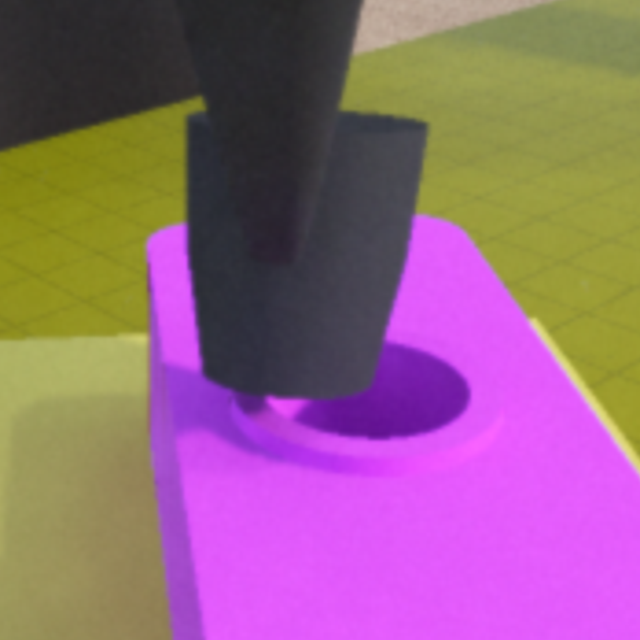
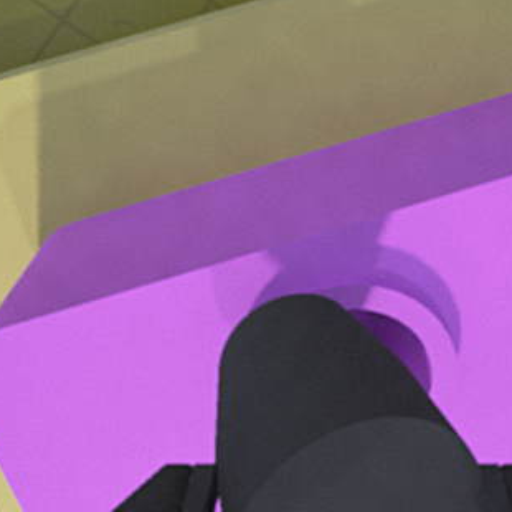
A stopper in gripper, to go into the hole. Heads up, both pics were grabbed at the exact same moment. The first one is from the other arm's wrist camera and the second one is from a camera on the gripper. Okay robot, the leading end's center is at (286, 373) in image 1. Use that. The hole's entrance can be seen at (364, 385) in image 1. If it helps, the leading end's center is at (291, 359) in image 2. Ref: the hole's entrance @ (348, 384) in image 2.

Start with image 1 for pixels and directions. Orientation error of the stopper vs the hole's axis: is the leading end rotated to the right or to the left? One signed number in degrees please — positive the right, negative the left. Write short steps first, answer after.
Leading end at (286, 373)
10 mm back along its center line: (292, 291)
If it were straight, that would be at (290, 297)
The difference has a component of 1.2 px to the right
At about 8.68 px/mm, that's 1.2 / 8.68 = 0.1 mm
Its rear end leans asin(0.1 / 10) = 1° that way, so its leading end points to the left
Final answer: -1
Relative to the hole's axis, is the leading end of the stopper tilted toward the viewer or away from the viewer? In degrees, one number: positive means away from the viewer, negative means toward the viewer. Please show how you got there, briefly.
Leading end at (286, 373)
10 mm back along its center line: (292, 291)
If it were straight, that would be at (290, 297)
The difference has a component of 7.5 px away from the viewer
At about 3.67 px/mm, that's 7.5 / 3.67 = 2.0 mm
Its rear end leans asin(2.0 / 10) = 12° that way, so its leading end points toward the viewer
Final answer: -12
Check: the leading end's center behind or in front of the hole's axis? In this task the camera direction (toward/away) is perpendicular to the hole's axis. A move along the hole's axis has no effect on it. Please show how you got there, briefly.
Image 1: leading end at (286, 373), hole at (364, 385)
Image 2: leading end at (291, 359), hole at (348, 384)
Let g be the gap along the axis, d the offset away from image 1's camera, and s the offset to the right in image 1
s ≈ -9.5 mm
In image 1 it looks 0.7 mm out along the axis: 0.88 g + 0.48 d + 0.02 s = 0.7
In image 2 it looks -7.2 mm across the axis (right is positive): 0.99 d - 0.1 s = -7.2
Solving: g = 5.5 mm, d = -8.2 mm
Final answer: In front
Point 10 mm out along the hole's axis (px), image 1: (370, 313)
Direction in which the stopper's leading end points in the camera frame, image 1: [-0.02, 0.94, 0.34]
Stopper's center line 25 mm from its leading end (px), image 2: (349, 498)
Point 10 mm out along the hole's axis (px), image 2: (357, 431)
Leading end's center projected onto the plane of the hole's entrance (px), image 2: (290, 336)
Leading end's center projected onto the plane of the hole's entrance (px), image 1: (284, 412)
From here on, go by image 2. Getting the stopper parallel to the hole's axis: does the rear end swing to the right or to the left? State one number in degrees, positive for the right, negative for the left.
-12
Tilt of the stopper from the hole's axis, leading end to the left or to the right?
Left
